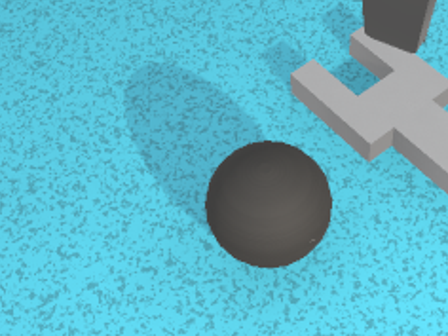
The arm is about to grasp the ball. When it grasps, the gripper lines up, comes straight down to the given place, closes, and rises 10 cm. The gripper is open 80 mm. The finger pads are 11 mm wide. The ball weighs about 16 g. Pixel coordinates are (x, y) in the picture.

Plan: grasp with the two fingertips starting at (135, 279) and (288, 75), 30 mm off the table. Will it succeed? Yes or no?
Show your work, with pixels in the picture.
Way in: clear.
The fingers overlap it by 5 mm from their tips.
They meet a corner or a slope.
That's too steep for friction to hold.
Answer: No
